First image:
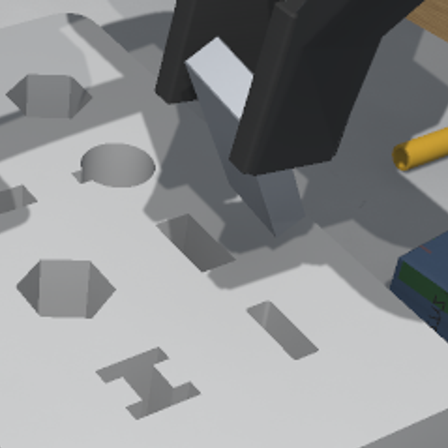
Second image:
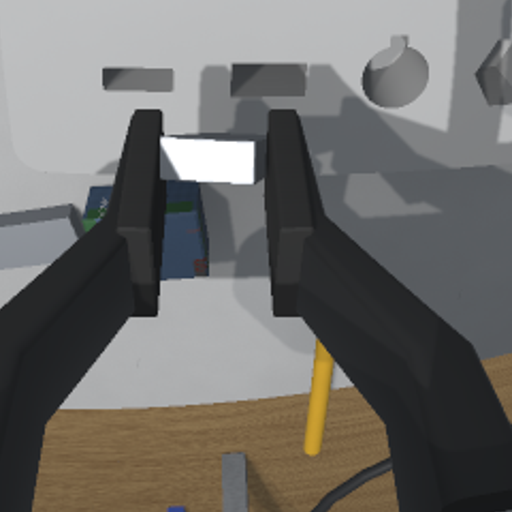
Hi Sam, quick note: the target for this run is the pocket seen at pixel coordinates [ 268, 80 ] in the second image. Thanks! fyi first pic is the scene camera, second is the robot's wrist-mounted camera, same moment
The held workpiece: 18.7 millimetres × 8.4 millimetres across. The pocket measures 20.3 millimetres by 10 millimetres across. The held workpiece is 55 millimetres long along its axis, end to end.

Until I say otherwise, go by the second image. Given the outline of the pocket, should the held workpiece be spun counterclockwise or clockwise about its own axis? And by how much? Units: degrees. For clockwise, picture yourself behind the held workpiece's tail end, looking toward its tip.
Clockwise, 0.3°

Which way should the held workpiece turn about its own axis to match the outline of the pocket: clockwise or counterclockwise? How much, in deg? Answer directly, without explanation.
Clockwise, 0.3°

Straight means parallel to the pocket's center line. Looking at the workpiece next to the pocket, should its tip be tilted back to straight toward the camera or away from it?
Its tip should be tilted back toward the camera.

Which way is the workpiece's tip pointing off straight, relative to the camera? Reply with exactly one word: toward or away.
away

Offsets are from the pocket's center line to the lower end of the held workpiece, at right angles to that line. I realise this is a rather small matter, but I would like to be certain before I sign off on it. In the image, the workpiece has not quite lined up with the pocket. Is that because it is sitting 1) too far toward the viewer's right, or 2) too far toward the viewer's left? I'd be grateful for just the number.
2

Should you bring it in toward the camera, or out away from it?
In toward the camera

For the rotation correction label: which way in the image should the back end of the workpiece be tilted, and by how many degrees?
Right, 6.9°
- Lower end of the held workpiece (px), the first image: (267, 200)
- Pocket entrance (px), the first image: (194, 242)
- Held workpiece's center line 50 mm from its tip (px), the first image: (231, 89)
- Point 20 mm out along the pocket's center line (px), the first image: (205, 174)
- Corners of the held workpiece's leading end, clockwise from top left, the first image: (229, 185), (258, 163), (305, 216), (276, 238)
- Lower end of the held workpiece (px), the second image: (245, 149)
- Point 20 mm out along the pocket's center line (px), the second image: (274, 116)
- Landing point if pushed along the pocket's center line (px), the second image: (243, 127)
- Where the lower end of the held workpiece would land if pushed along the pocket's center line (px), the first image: (259, 239)
